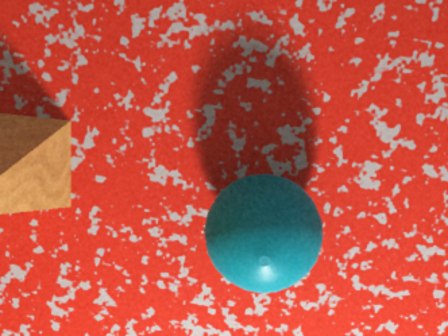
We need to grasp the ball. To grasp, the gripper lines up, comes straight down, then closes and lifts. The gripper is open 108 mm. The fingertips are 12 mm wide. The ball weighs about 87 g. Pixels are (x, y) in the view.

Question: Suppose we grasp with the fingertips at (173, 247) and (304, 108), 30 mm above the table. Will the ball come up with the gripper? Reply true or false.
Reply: false
